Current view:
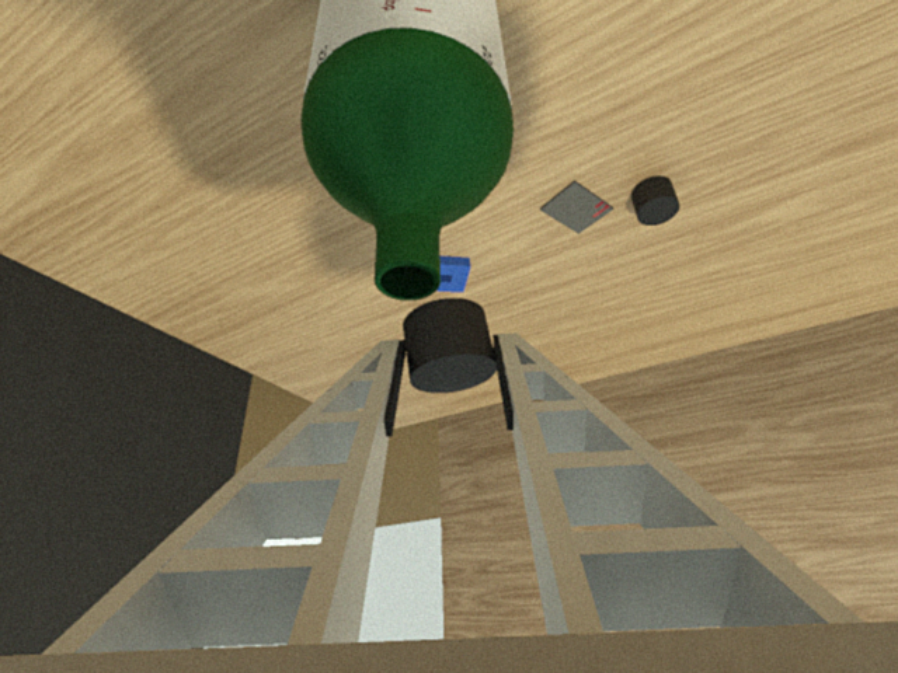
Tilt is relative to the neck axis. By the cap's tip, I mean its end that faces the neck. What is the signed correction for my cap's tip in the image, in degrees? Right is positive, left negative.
7°
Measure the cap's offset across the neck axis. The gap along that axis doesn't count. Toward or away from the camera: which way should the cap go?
Toward the camera
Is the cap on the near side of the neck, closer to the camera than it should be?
No
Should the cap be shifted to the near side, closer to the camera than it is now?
Yes
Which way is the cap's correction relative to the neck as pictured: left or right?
Left
